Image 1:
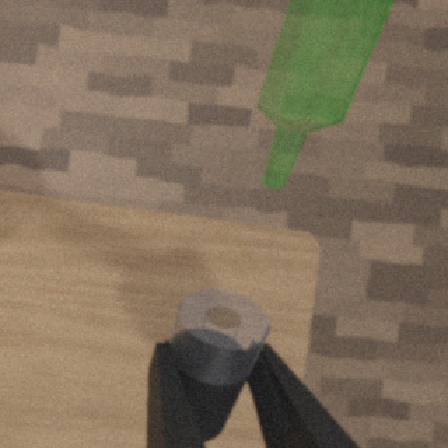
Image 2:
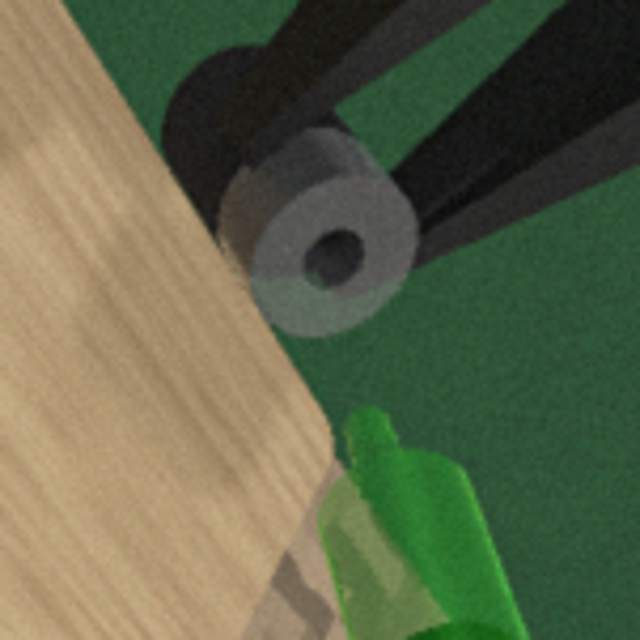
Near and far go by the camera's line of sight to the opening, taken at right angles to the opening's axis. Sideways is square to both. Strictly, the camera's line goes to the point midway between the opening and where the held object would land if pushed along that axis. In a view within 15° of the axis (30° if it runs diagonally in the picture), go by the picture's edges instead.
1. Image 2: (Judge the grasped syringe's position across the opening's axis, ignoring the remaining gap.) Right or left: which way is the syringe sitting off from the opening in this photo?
left
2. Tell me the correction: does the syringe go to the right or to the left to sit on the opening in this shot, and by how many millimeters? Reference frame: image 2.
To the right, 6.5 millimeters
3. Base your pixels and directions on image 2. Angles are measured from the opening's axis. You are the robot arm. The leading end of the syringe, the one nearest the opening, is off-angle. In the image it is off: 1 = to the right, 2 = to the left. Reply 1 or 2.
1
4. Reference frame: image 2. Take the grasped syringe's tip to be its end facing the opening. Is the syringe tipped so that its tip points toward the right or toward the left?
Its tip points toward the right.
